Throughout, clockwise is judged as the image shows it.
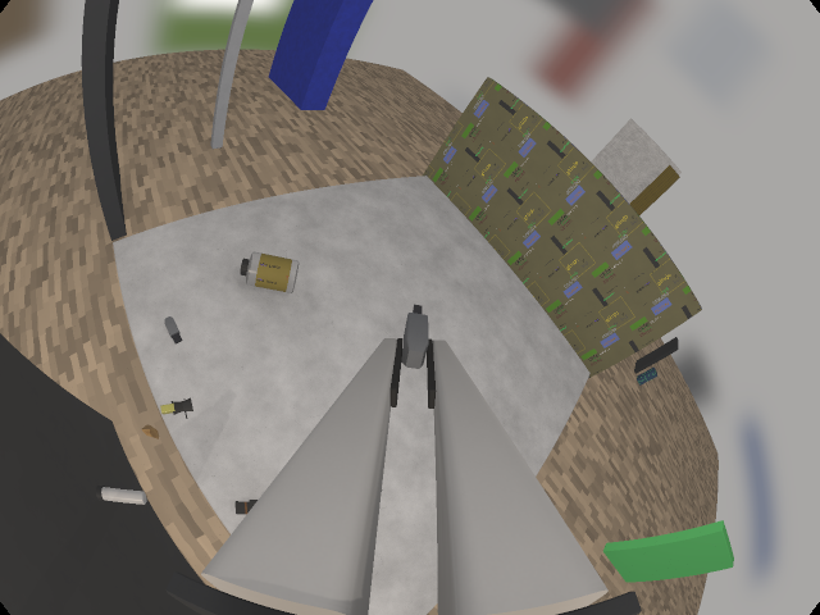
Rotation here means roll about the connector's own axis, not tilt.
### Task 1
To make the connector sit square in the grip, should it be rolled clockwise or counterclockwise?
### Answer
counterclockwise
